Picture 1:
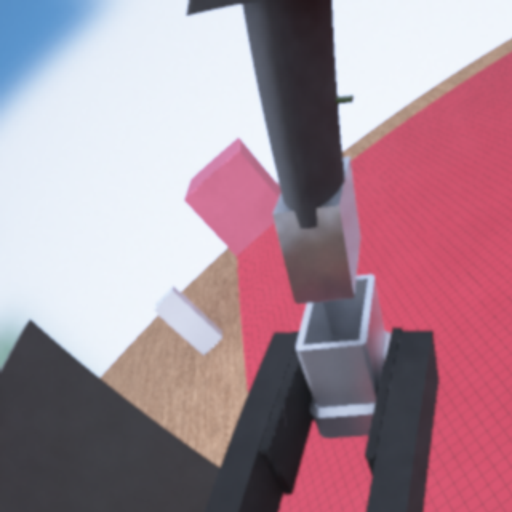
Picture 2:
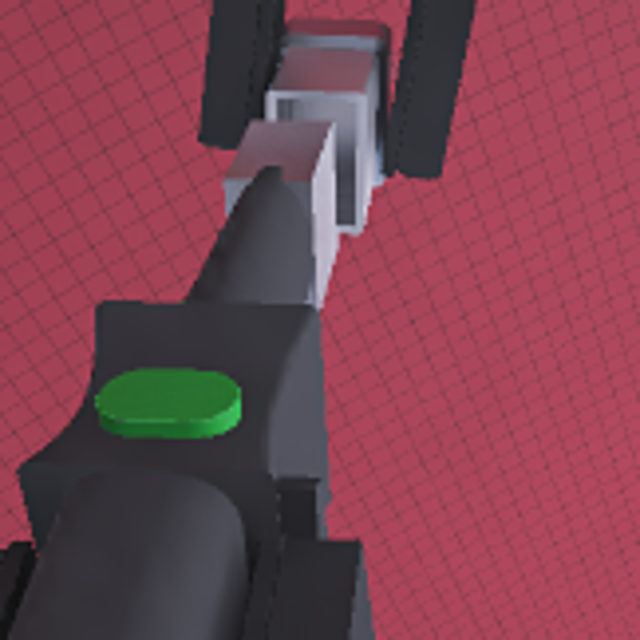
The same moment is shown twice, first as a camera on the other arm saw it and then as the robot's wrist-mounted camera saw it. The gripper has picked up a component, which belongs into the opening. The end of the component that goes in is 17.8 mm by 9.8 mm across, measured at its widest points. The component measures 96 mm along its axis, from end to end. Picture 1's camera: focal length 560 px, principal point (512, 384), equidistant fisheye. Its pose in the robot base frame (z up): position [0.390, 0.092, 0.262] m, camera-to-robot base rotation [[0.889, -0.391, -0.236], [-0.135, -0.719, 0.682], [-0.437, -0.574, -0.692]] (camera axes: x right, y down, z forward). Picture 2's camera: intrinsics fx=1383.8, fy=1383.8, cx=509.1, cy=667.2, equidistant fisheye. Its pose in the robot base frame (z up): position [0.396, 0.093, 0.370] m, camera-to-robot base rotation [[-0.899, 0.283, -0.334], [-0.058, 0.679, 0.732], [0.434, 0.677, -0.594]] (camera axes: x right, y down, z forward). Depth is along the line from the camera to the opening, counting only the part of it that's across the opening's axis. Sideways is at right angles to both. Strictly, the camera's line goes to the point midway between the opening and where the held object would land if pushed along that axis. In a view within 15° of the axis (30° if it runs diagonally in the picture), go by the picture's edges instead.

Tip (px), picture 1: (330, 271)
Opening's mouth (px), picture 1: (337, 309)
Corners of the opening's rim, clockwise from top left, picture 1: (317, 283), (368, 278), (359, 340), (302, 345)
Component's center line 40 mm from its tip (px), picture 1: (293, 37)
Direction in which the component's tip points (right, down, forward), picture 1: [-0.03, 0.69, 0.72]
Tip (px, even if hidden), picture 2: (296, 182)
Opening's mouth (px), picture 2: (316, 163)
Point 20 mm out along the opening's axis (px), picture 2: (295, 238)
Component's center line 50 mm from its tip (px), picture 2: (210, 426)
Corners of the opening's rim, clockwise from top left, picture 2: (276, 98), (357, 102), (354, 226), (277, 222)
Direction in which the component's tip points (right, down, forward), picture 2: [0.04, -0.73, 0.68]
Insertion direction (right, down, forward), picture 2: [0.01, -0.73, 0.68]
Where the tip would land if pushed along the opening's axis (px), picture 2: (307, 146)
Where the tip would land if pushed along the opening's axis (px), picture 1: (341, 317)

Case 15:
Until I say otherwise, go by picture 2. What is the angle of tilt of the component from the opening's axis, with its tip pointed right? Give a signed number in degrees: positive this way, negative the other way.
2

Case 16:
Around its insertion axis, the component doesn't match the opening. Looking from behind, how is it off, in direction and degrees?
Counter-clockwise by 3°

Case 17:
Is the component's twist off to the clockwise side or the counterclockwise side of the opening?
counterclockwise

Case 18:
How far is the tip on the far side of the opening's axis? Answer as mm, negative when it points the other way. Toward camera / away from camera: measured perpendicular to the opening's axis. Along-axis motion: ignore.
-2.1

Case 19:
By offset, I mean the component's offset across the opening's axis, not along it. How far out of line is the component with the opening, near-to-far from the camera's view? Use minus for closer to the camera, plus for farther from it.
-2.1 mm

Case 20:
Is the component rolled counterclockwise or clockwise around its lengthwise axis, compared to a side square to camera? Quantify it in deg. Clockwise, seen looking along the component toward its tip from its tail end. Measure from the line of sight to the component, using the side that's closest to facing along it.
Counterclockwise, 20°

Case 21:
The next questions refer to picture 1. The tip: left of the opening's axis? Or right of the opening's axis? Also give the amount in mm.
Right, 0.5 mm
